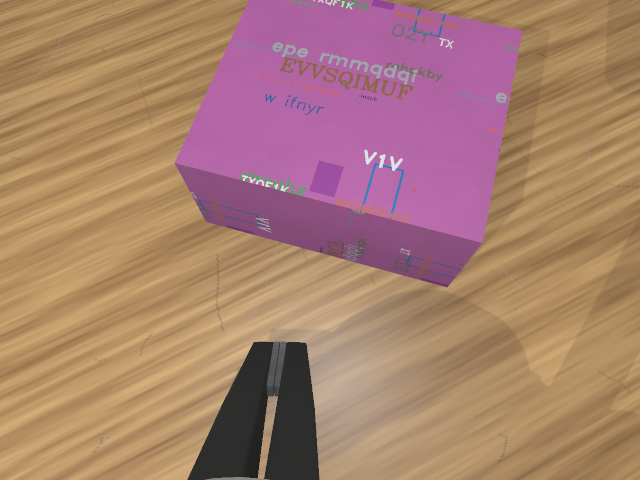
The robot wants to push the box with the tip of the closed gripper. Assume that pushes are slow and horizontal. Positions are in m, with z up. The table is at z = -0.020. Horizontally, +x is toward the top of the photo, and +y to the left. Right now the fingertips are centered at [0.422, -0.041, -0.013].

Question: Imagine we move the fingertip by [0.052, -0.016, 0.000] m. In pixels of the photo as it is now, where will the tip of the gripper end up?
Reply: [325, 209]

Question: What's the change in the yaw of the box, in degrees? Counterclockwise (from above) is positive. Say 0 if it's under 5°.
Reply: 0

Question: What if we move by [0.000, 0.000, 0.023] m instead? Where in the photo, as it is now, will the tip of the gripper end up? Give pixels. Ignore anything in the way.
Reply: [274, 333]

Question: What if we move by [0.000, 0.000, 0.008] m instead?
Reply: [278, 342]
